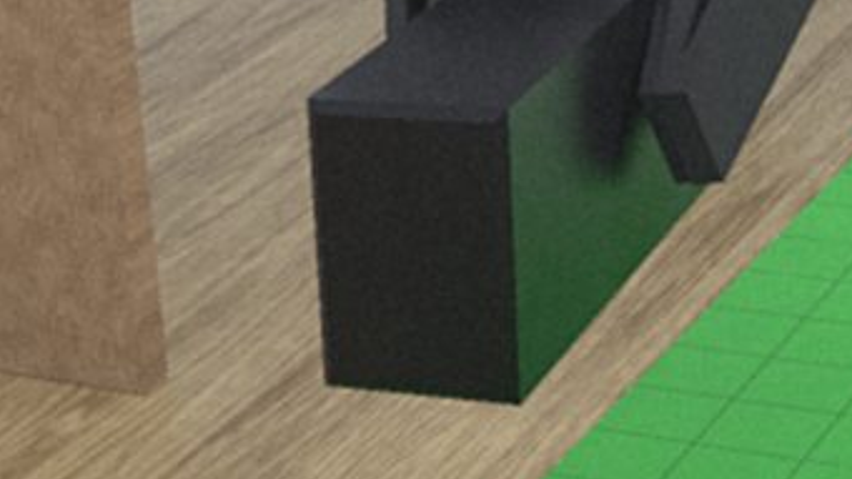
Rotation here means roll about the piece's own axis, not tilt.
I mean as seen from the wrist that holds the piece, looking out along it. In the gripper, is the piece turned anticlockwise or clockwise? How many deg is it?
Anticlockwise, 8.2°
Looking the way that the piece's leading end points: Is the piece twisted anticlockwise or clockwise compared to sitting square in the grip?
Anticlockwise
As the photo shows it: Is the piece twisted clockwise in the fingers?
Yes
